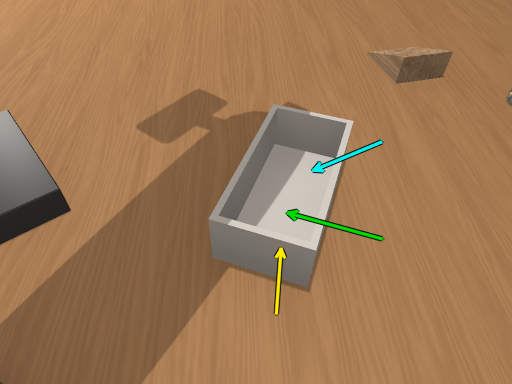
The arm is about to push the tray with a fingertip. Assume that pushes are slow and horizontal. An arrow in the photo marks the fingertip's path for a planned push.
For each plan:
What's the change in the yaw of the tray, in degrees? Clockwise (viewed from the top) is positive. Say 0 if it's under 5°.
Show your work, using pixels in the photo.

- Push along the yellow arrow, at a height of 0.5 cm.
Center of mass: [287, 188]
Path: [276, 313] to [281, 249]
Looking along the push, its line passes 0.1 cm left of the center of mass.
That leaves almost no lever to turn it.
Answer: 0
